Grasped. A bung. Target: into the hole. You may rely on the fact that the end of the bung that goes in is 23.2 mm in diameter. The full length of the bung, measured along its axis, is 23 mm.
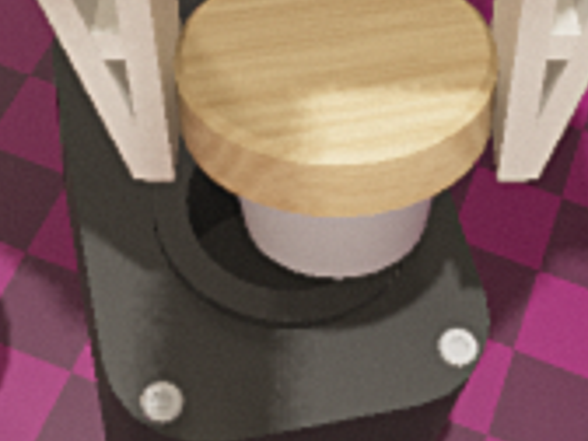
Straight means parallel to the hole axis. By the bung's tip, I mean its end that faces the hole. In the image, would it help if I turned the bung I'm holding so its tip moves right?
No
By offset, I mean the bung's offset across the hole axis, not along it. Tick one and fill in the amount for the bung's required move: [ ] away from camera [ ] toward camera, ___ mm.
Away from camera, 4 mm
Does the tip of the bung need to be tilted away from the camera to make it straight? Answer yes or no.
yes
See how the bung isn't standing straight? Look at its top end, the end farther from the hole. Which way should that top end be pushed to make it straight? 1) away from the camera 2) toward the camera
2
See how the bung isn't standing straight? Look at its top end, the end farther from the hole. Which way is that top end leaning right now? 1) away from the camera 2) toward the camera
1
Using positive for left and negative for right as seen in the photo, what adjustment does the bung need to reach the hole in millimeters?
+6 mm
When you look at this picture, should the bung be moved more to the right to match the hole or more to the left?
left
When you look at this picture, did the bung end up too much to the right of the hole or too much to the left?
right
